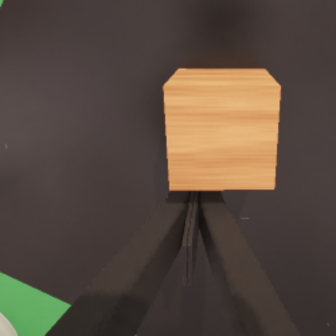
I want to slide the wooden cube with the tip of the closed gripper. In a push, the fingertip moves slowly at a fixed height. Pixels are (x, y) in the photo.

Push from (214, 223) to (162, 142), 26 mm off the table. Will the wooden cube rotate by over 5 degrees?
Yes
